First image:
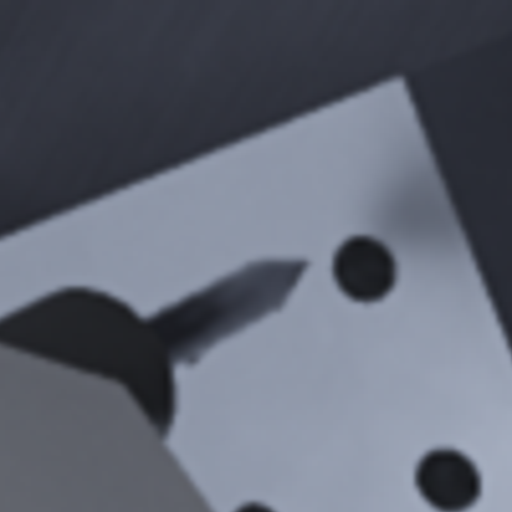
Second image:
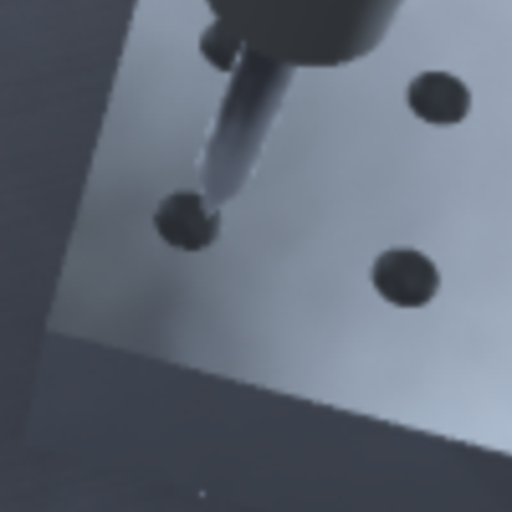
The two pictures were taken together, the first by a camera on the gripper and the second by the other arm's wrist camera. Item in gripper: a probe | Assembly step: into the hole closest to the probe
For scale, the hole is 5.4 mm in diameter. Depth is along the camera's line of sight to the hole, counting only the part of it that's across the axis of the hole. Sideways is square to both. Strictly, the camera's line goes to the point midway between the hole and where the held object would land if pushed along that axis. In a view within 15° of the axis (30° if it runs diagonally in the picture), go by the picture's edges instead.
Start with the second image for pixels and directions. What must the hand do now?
Swing the probe's back end 3 degrees left, pivoting on its leading end. Shift the probe 1.3 mm left and 2.3 mm farther from the camera. Then slide it straight in.
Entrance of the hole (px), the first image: (364, 269)
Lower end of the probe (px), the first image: (305, 263)
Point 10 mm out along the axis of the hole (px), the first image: (303, 300)
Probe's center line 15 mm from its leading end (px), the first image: (201, 320)
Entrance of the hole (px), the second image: (188, 220)
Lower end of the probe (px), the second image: (207, 212)
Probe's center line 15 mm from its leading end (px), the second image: (251, 104)
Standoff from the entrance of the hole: 5.7 mm
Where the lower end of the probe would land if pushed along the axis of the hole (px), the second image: (197, 248)
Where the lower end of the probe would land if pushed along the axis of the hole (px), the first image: (339, 246)
